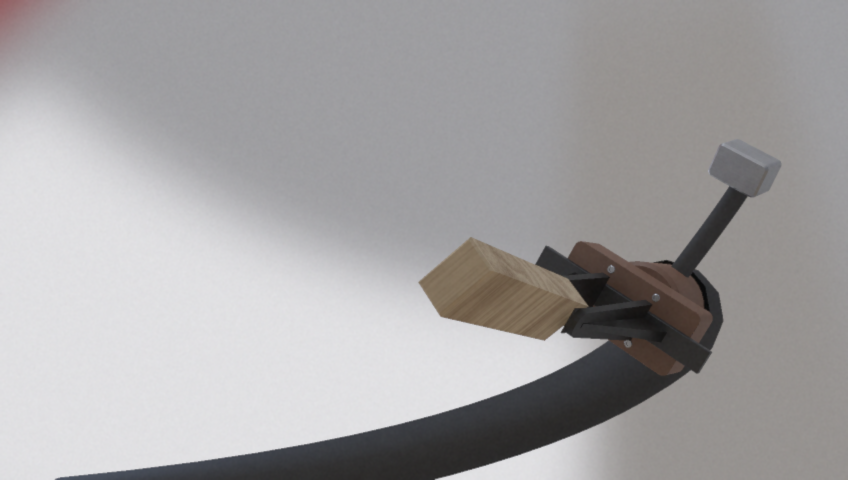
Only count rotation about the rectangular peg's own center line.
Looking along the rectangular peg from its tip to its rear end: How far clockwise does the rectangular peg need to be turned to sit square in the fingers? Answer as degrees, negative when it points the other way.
-19.1

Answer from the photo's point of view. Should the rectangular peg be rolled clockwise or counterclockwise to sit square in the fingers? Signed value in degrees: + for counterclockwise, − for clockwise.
19.1

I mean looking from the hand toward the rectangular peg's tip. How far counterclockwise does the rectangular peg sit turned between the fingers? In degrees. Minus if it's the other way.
19.1
